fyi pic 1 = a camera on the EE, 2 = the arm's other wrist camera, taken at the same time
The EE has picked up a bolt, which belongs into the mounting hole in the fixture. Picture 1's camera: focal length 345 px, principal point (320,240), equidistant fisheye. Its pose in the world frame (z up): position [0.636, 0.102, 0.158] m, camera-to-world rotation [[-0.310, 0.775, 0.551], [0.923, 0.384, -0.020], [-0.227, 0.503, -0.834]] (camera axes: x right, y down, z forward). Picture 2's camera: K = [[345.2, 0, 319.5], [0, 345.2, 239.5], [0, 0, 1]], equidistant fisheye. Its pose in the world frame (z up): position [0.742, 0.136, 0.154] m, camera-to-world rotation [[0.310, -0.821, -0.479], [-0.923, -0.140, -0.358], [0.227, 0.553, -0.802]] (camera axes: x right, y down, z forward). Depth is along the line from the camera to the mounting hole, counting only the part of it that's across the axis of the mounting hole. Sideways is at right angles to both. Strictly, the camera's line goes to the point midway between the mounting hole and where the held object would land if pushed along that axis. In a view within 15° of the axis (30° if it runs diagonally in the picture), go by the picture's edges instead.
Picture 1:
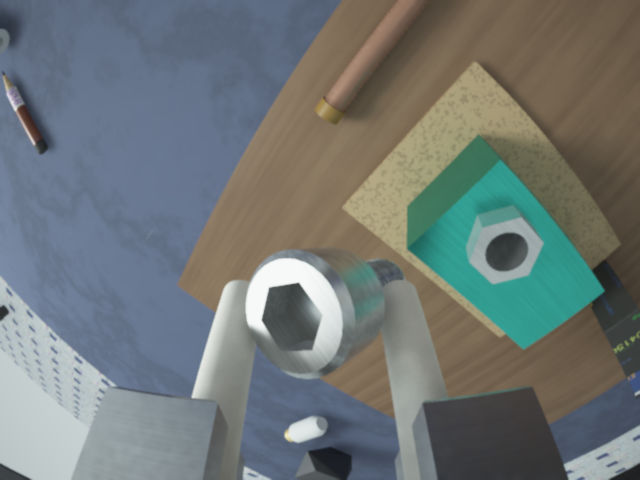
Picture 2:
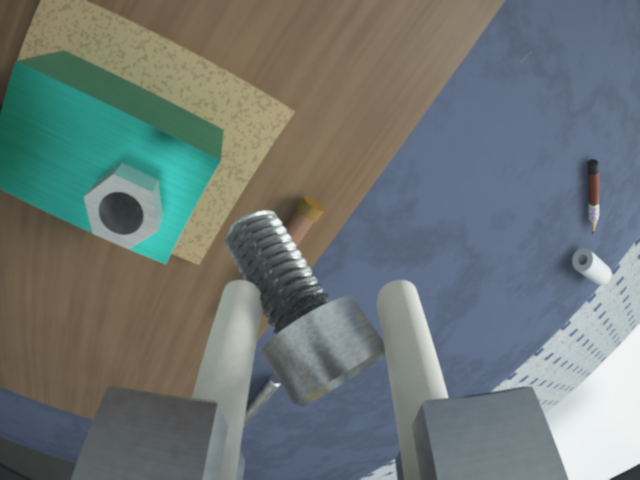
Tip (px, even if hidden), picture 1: (381,284)
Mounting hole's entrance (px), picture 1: (507,252)
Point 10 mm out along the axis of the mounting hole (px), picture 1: (513,268)
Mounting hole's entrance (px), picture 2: (120,214)
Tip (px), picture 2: (250,228)
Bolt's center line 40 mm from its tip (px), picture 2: (332,363)
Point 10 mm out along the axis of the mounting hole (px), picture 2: (112,229)
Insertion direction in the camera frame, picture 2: [-0.23, -0.55, 0.80]
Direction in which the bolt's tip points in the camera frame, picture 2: [-0.52, -0.77, 0.37]
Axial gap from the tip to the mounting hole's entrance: 24 mm
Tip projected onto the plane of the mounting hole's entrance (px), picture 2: (246,189)
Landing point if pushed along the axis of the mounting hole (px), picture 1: (387,243)
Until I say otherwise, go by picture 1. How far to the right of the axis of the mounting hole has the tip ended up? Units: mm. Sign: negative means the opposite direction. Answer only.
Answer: -42
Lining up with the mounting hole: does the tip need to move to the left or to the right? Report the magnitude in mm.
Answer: Right, 42 mm
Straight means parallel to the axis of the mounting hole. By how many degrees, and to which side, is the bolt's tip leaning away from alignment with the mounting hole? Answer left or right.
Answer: 10.5 degrees, right
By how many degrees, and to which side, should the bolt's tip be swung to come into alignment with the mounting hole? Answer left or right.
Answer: 10.5 degrees, left
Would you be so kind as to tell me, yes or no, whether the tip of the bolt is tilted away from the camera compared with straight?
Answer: Yes
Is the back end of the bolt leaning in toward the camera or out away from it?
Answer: toward
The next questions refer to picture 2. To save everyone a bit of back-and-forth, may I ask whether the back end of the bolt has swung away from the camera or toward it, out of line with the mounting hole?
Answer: Away
